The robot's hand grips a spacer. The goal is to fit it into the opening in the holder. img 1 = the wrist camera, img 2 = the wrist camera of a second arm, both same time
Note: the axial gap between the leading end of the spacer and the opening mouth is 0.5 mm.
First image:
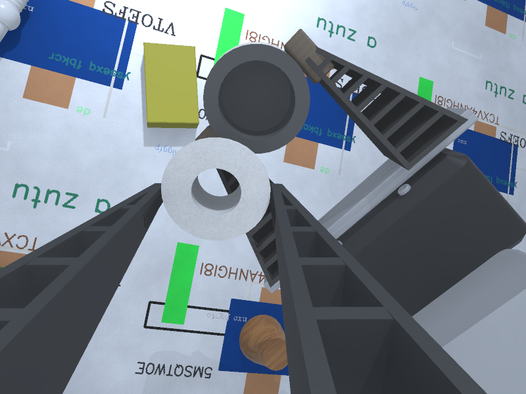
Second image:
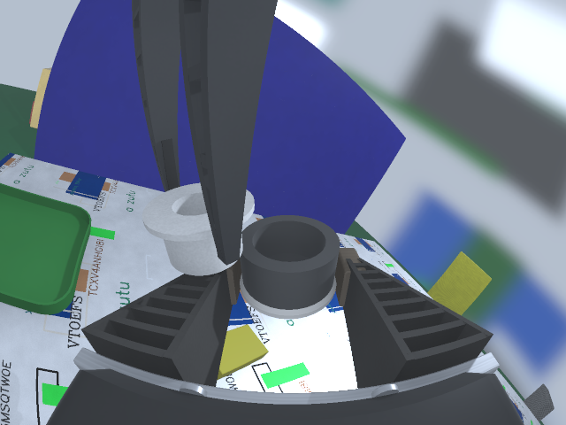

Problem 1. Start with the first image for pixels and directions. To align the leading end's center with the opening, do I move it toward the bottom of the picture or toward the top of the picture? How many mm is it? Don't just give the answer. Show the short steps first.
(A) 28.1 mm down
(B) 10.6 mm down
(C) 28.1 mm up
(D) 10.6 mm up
Leading end at [219, 175], opening at [256, 101]
Gap along the axis ≈ 0.5 mm
Pushed straight in, it lands at [219, 175]
Its miss has a component of 73.7 px toward the bottom of the picture
Scale that way ≈ 2.62 px/mm
Offset = 73.7 / 2.62 = 28.1 mm
Answer: C
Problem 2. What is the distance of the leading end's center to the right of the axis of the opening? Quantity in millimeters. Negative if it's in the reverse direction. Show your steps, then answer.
Leading end at [219, 175], opening at [256, 101]
Gap along the axis ≈ 0.5 mm
Pushed straight in, it lands at [219, 175]
Its miss has a component of 38.8 px left
Scale that way ≈ 2.65 px/mm
Offset = 38.8 / 2.65 = 14.6 mm
Answer: -14.6
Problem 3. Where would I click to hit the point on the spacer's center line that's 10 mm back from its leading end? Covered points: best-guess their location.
[217, 184]
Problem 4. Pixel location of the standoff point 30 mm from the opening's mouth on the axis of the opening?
[257, 112]
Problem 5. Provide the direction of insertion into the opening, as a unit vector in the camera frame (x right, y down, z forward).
[-0.02, -0.35, 0.93]
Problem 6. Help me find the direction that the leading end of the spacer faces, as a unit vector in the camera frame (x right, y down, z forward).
[-0.05, -0.36, 0.93]
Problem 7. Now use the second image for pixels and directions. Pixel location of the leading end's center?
[205, 249]
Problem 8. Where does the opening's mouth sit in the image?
[289, 238]
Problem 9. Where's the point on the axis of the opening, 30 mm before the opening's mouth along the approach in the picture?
[290, 161]
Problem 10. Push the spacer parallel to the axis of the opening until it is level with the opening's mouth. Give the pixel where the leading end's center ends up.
[205, 250]
